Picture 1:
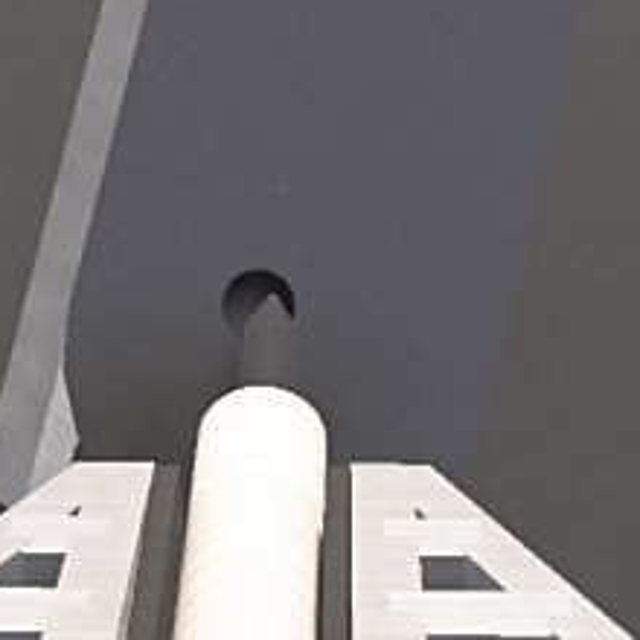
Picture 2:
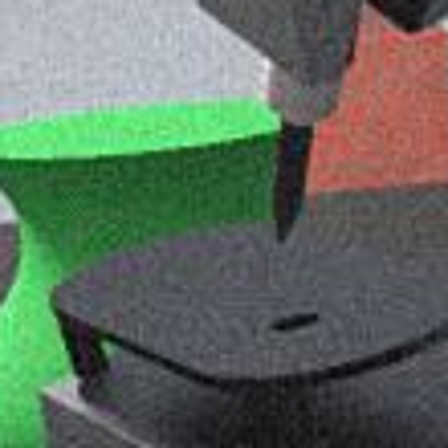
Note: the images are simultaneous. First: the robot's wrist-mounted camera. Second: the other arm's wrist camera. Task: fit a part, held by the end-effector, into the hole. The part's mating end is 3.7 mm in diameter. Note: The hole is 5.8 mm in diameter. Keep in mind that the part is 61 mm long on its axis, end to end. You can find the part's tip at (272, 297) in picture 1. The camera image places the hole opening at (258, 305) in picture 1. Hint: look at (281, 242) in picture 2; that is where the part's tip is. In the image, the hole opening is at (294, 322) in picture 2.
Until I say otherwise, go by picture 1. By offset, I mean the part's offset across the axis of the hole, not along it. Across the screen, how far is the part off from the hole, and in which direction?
0.7 mm to the right

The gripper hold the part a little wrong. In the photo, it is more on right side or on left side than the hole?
Right side

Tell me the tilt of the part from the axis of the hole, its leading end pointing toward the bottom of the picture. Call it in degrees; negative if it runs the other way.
-33

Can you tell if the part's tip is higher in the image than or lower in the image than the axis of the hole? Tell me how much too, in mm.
Lower, 0.4 mm

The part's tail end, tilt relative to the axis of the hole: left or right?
Left

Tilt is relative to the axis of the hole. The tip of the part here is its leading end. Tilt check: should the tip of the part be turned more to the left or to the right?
left

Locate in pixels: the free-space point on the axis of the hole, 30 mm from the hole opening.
(275, 255)

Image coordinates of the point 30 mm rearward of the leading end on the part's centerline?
(255, 529)

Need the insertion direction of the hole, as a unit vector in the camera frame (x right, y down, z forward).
[-0.09, 0.05, 0.99]

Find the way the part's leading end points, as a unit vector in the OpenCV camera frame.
[-0.01, -0.51, 0.86]

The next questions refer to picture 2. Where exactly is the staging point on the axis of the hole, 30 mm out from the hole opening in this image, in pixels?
(227, 62)

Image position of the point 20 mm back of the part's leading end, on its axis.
(299, 100)

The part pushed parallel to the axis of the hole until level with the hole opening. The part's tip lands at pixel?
(301, 320)

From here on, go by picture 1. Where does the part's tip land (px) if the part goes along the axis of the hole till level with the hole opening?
(267, 310)

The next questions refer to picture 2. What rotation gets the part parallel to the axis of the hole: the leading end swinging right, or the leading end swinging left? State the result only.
Right

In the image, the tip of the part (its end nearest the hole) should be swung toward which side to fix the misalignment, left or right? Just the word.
right
